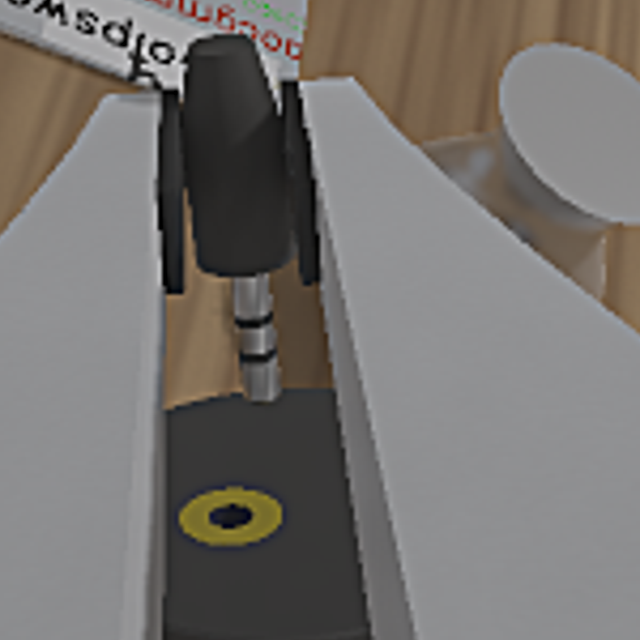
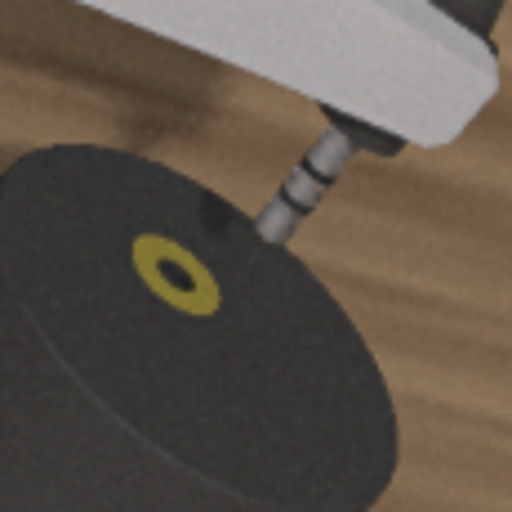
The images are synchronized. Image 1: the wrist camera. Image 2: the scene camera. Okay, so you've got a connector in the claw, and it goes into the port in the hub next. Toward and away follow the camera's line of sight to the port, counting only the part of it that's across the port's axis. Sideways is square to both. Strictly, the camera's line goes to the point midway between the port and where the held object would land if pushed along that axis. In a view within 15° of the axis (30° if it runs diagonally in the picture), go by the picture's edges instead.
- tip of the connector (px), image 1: (262, 397)
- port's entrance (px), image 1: (231, 516)
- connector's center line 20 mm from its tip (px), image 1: (238, 193)
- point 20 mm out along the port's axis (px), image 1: (220, 312)
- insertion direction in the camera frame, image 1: [0.05, 0.98, 0.19]
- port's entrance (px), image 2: (175, 275)
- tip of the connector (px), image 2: (267, 235)
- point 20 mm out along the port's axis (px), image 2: (304, 120)
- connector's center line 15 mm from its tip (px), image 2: (364, 112)
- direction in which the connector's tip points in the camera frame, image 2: [-0.56, 0.74, 0.37]
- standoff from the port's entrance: 10.1 mm
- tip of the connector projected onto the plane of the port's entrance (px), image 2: (202, 313)
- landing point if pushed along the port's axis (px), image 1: (267, 498)

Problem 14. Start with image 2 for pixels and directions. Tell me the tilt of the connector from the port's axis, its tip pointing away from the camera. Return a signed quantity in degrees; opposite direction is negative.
-3

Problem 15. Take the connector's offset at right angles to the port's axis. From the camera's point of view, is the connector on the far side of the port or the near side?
The near side

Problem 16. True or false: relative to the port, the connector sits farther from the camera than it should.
False

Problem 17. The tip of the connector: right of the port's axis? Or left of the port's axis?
right
